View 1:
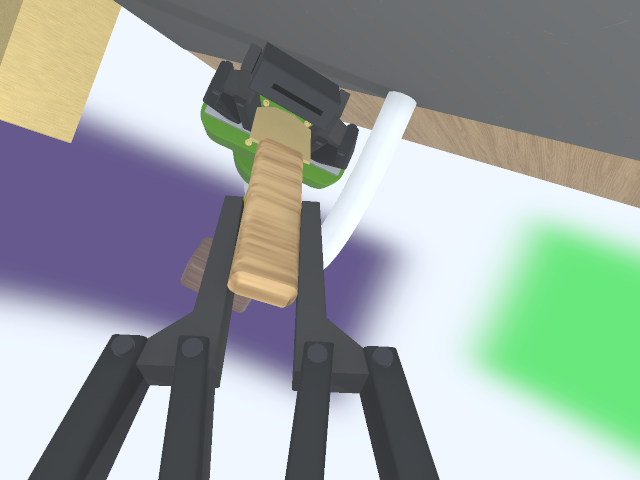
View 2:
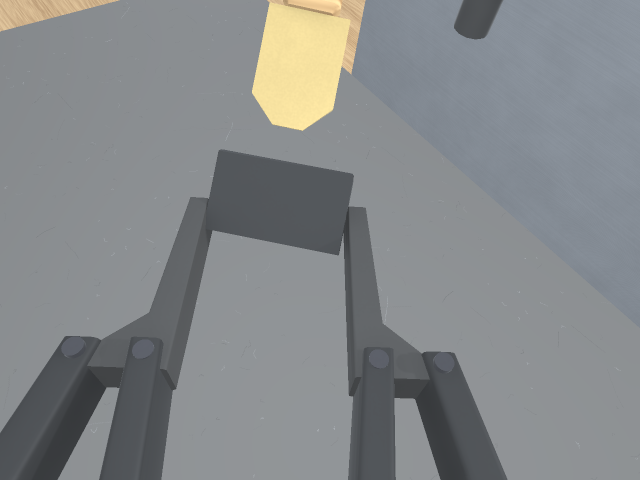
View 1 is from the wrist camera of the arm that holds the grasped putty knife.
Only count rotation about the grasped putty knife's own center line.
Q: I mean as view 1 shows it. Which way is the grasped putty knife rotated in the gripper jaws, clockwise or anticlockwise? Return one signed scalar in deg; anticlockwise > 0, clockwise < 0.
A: -21

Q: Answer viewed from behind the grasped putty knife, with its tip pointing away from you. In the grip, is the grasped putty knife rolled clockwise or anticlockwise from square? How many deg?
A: Clockwise, 21°

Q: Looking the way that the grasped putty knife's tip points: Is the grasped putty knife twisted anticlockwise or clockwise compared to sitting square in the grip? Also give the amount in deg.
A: Clockwise, 21°

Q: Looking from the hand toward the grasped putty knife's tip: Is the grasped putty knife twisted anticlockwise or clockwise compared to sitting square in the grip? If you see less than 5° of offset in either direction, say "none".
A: Clockwise
